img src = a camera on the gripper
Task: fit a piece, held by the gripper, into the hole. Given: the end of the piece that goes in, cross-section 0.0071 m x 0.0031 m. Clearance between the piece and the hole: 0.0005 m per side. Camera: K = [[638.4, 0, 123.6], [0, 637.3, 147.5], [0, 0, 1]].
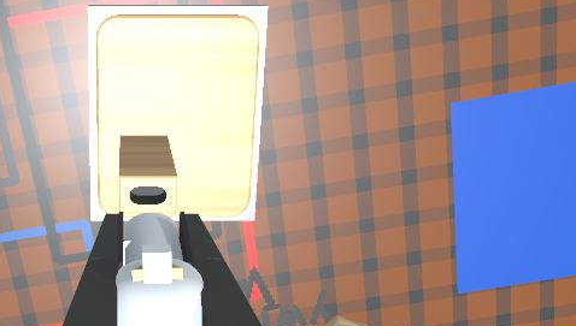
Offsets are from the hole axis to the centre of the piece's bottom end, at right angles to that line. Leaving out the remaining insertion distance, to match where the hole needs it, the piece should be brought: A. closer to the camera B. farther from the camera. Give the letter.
A
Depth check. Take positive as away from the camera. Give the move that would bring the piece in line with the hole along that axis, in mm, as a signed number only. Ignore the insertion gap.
-2.2
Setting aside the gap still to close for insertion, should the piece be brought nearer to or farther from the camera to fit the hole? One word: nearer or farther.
nearer
